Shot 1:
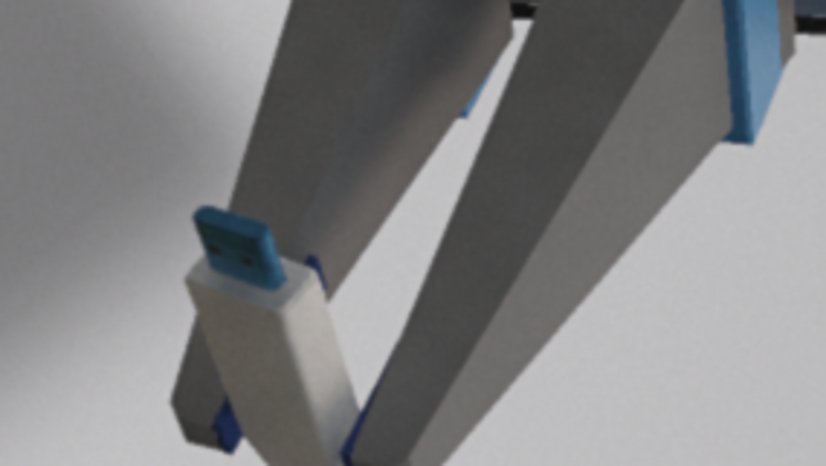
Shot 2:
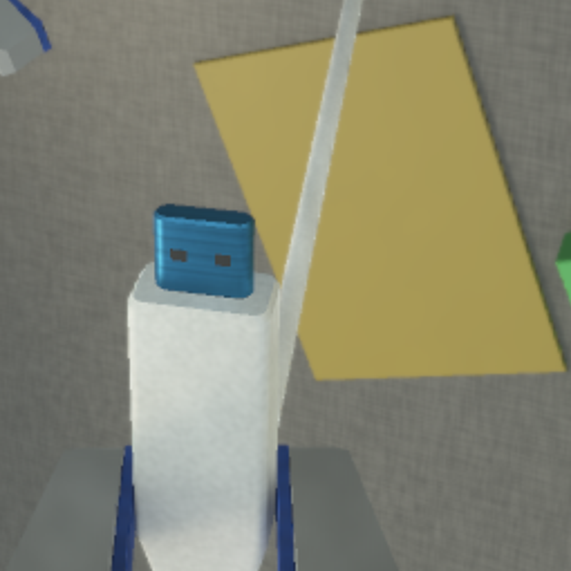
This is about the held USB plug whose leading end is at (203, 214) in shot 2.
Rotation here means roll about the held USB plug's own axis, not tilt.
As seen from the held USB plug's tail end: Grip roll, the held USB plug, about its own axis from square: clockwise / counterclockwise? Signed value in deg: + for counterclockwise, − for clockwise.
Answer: 11
